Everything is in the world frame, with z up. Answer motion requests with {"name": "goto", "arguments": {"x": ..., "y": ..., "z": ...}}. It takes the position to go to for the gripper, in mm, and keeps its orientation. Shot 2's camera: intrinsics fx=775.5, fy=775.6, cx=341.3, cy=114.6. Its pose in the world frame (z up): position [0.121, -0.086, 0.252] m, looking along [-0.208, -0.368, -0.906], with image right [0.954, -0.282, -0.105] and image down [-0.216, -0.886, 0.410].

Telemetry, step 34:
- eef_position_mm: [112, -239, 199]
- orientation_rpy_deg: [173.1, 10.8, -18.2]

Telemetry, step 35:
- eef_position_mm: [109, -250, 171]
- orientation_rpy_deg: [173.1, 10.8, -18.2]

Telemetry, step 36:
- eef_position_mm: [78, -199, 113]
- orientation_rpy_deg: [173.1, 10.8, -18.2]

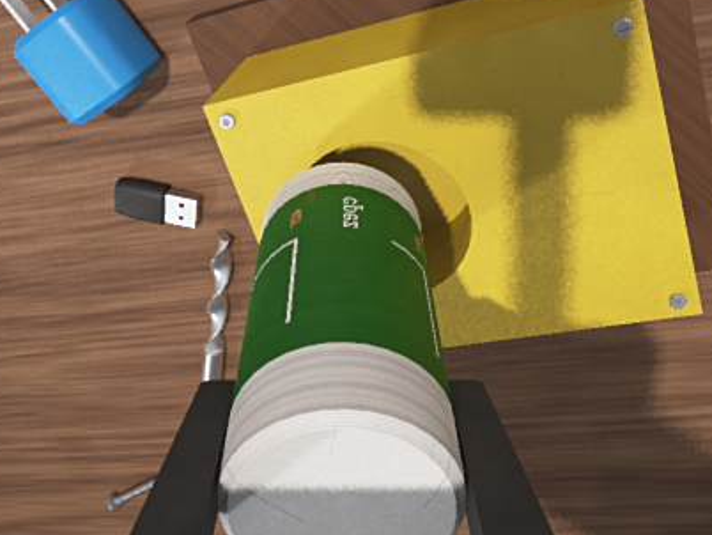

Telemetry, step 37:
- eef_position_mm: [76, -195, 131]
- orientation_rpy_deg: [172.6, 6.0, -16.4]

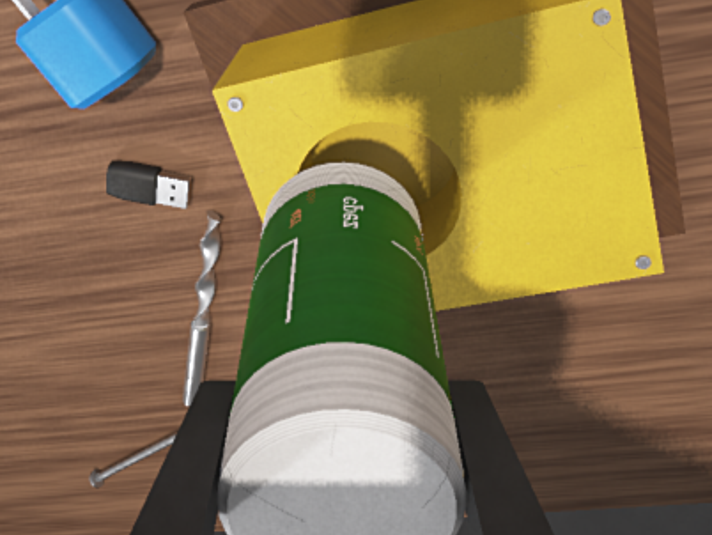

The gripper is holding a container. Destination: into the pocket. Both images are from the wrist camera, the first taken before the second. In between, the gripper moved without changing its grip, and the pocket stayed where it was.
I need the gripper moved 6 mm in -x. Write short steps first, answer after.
Now at [76, -195, 131]
Move by [-6, 0, 0]
x: 76 - 6 = 70
y: -195 + 0 = -195
z: 131 + 0 = 131
=> {"name": "goto", "arguments": {"x": 70, "y": -195, "z": 131}}

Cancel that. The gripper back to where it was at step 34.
{"name": "goto", "arguments": {"x": 112, "y": -239, "z": 199}}

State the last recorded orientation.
[172.6, 6.0, -16.4]
